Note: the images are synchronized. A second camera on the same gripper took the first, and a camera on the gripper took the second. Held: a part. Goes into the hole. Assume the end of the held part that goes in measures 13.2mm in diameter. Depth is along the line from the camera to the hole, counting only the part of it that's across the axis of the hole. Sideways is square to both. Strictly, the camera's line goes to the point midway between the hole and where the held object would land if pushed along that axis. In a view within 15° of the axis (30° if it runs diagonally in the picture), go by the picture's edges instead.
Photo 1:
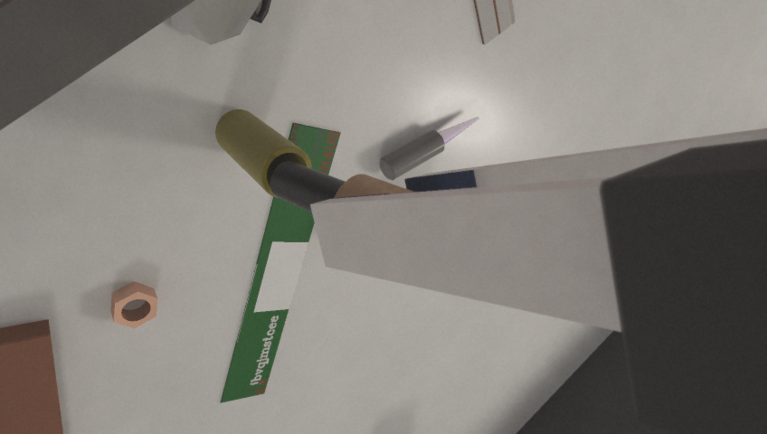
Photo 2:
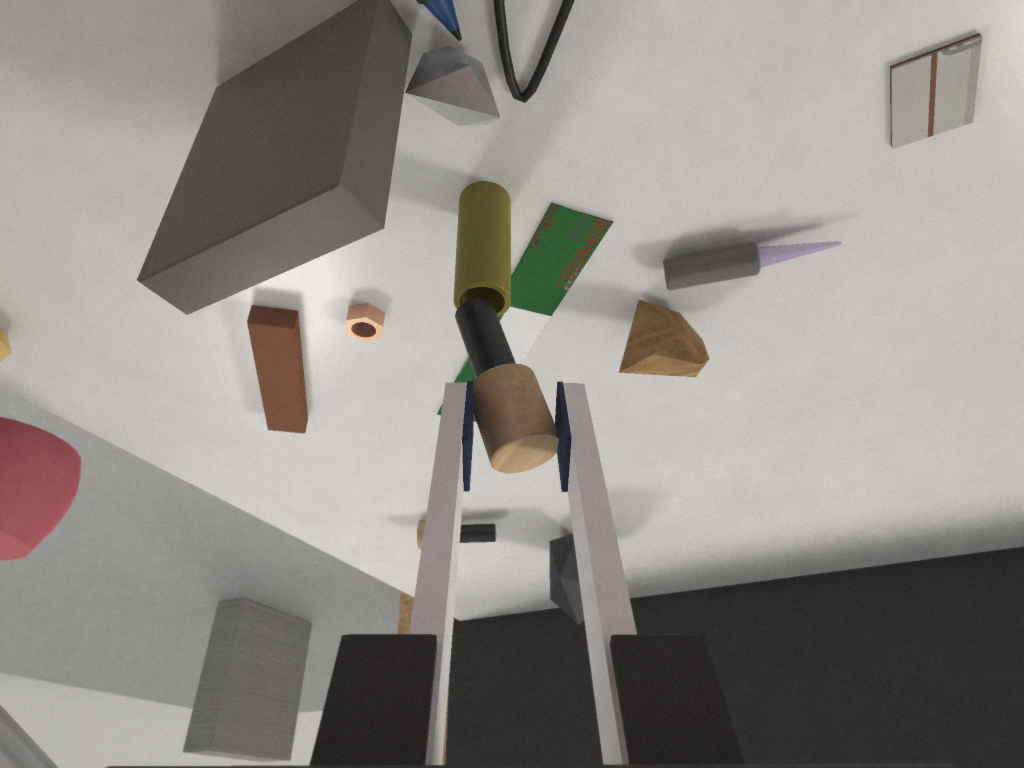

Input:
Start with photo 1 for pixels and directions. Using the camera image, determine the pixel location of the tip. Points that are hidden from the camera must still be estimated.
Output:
[284, 179]
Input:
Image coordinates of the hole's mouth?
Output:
[287, 173]
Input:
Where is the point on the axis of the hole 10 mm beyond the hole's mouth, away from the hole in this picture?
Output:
[300, 184]
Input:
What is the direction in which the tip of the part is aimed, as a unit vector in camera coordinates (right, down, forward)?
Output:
[-0.79, -0.32, 0.53]
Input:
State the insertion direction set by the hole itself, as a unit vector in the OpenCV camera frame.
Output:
[-0.57, -0.42, 0.70]
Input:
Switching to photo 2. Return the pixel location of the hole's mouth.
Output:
[482, 302]
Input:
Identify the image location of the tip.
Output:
[473, 310]
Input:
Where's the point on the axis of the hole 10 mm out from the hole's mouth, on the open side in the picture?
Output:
[481, 325]
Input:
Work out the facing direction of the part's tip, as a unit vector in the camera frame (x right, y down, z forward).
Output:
[-0.30, -0.79, 0.54]
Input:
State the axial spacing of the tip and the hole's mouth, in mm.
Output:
3.4
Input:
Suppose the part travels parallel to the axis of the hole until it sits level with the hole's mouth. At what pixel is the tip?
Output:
[474, 302]
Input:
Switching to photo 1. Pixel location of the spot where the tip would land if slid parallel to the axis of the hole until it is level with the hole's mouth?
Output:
[280, 175]
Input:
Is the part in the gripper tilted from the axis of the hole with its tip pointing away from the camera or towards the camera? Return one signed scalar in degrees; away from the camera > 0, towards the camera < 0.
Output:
-10.8
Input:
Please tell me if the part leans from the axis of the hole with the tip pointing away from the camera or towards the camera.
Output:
towards
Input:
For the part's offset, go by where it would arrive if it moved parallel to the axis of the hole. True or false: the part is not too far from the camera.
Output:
True
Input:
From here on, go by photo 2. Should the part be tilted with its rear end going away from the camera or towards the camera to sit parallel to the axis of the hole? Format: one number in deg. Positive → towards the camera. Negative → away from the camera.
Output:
-1.4
